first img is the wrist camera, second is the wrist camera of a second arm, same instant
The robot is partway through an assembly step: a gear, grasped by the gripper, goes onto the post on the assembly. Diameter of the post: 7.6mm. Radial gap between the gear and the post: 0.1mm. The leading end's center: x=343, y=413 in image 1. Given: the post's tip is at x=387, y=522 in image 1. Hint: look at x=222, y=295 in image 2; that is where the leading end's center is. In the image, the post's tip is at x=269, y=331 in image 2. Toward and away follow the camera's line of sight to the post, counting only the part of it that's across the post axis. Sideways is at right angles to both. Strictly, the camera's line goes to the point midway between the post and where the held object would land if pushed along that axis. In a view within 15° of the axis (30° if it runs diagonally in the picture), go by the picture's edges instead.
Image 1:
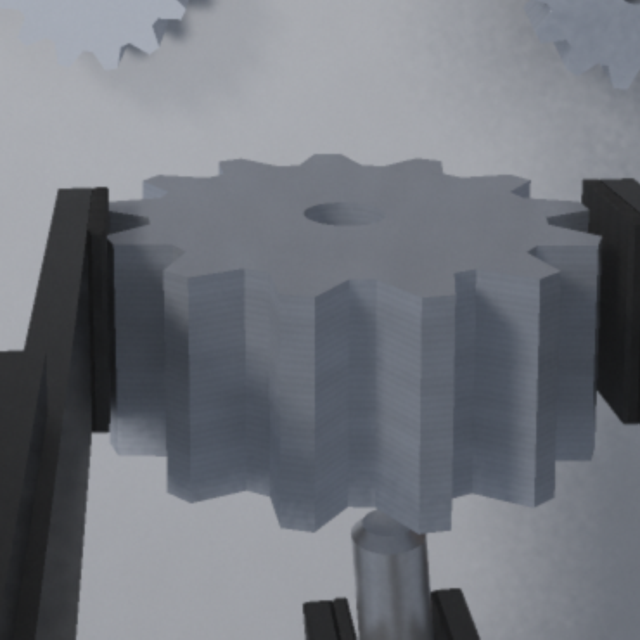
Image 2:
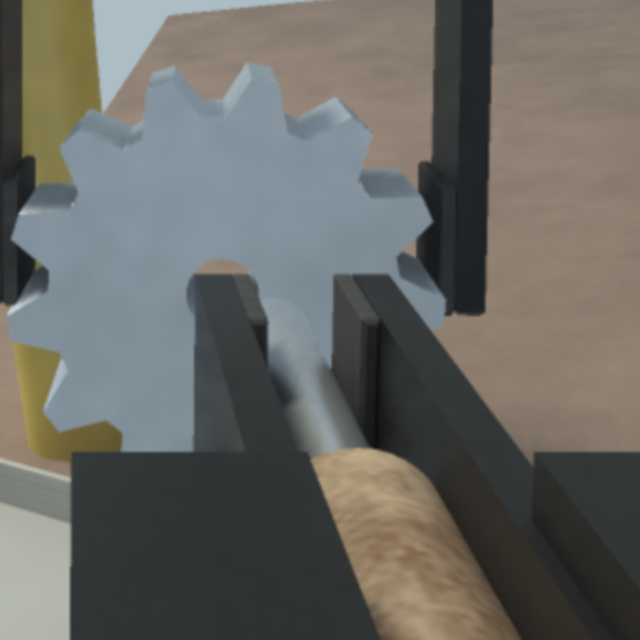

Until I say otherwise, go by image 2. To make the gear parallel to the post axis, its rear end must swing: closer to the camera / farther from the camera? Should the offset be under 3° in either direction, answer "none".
Closer
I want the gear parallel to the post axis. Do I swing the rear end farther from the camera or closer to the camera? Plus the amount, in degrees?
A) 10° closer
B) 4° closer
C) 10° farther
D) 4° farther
B
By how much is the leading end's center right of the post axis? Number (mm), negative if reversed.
-3
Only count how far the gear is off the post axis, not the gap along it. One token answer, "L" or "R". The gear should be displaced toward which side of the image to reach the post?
R
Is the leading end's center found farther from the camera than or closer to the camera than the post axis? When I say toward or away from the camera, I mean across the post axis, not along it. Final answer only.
Closer
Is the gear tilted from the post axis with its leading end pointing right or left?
Left
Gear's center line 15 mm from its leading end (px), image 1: x=344, y=267
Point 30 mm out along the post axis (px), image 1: x=366, y=241
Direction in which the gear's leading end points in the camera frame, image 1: [0.02, 0.99, 0.15]
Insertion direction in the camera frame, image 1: [0.10, 0.97, 0.20]
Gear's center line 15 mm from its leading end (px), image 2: x=221, y=265
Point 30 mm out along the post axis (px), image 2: x=238, y=254
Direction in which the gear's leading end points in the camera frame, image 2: [-0.08, 0.08, -0.99]
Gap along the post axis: 12 mm
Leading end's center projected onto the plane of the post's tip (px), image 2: x=234, y=330
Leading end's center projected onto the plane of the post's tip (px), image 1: x=352, y=526
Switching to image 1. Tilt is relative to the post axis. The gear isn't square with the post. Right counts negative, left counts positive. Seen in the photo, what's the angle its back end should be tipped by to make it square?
4°
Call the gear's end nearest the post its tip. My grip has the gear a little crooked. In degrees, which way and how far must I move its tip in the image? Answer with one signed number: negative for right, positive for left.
-4°
